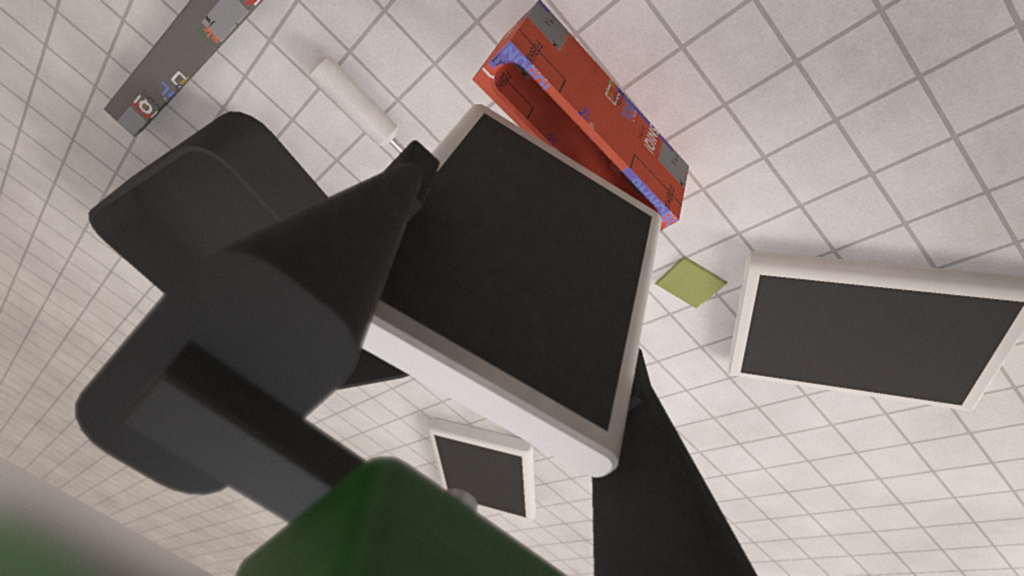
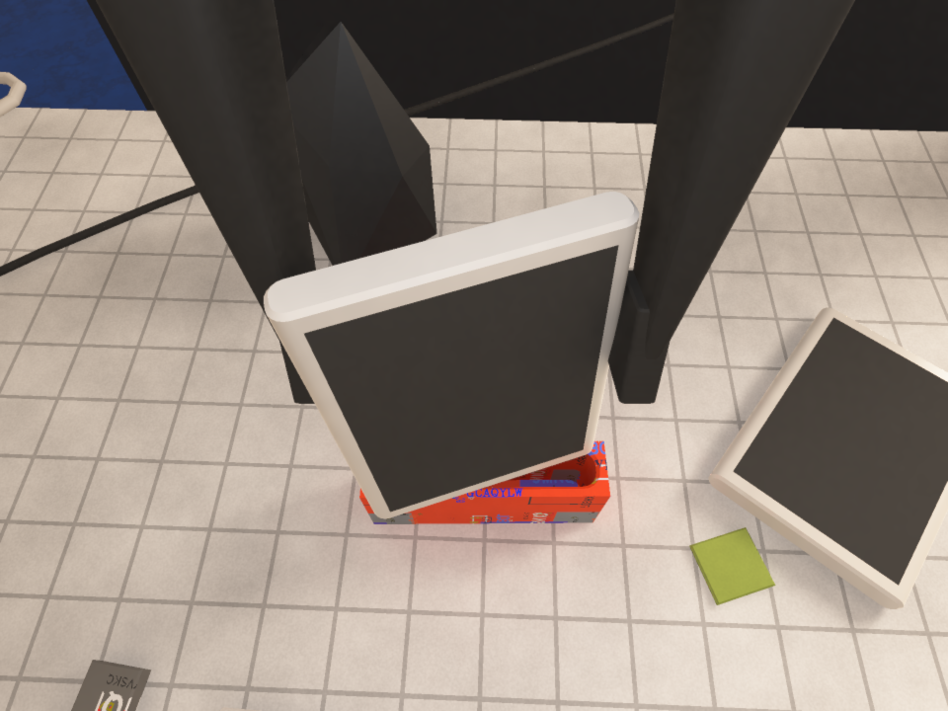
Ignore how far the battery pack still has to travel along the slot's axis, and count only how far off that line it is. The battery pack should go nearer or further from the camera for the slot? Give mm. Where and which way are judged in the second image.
Further, 4 mm.
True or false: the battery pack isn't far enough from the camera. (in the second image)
True
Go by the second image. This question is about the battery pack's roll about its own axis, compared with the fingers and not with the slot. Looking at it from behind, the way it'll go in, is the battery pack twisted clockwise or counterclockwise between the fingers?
counterclockwise
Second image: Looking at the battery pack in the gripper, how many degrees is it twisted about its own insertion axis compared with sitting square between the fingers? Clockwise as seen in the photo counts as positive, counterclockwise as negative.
-17.4°
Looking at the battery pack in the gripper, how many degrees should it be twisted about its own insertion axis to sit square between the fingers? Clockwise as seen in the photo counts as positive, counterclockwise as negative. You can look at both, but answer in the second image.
17.4°
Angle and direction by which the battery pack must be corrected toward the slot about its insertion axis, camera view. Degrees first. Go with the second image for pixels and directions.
17.2° clockwise
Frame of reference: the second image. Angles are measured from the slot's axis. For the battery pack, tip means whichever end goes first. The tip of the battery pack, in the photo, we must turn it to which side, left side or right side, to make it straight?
left
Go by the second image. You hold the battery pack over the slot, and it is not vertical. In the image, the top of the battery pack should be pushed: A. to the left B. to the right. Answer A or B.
B
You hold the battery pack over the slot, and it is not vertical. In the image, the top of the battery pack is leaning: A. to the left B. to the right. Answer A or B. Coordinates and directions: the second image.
A
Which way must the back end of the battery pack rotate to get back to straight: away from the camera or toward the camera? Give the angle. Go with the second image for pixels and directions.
Toward the camera, 5.4°
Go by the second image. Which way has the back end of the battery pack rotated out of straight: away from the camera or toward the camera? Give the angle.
Away from the camera, 5.4°
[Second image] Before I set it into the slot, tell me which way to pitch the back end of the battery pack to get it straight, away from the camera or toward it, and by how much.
Toward the camera by 5.4°
